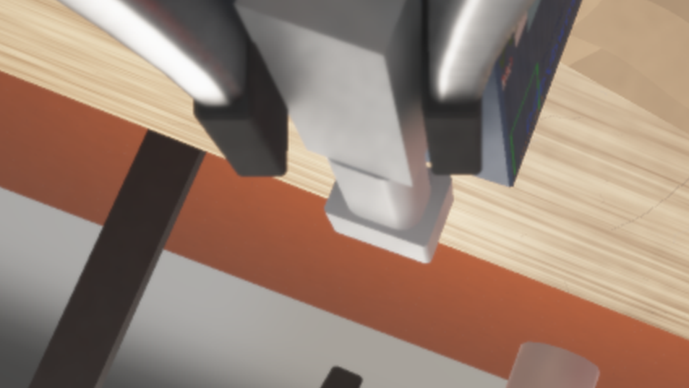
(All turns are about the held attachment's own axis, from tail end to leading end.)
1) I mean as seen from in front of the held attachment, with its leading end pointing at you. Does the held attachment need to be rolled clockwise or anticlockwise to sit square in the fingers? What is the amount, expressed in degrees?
20 deg clockwise
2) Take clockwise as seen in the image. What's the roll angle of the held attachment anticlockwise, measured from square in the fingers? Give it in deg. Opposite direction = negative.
-20
